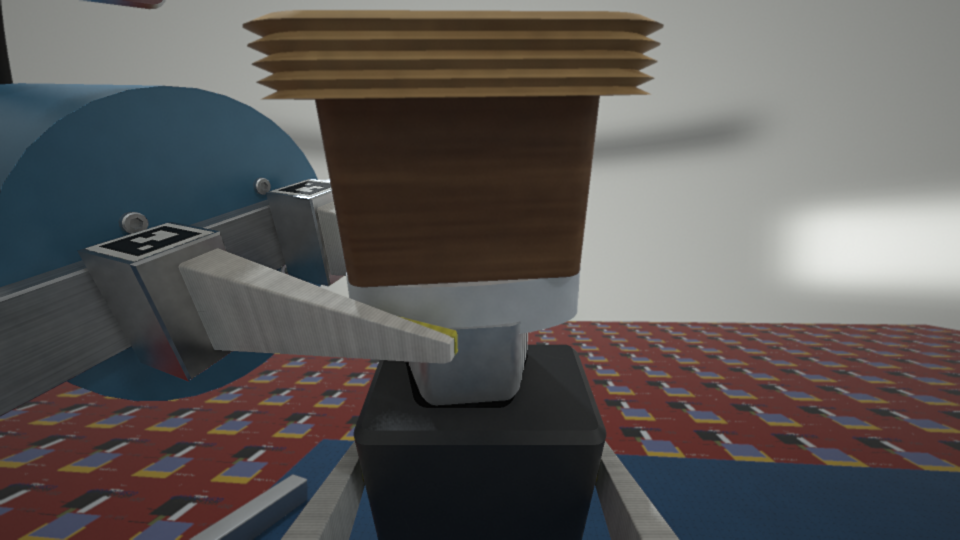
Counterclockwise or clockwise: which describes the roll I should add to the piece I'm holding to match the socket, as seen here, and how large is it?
Clockwise, 5°.

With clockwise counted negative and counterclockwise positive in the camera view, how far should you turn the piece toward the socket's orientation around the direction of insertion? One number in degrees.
-5°

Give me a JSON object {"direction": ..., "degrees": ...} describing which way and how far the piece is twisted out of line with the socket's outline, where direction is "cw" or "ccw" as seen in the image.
{"direction": "ccw", "degrees": 5}

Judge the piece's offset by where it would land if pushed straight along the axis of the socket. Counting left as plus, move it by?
1.0 mm

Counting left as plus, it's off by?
-1.0 mm

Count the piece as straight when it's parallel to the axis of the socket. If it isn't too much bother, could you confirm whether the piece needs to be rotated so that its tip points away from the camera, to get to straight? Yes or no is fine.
Yes

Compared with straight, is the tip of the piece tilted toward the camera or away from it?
The tip is tilted 2° toward the camera.
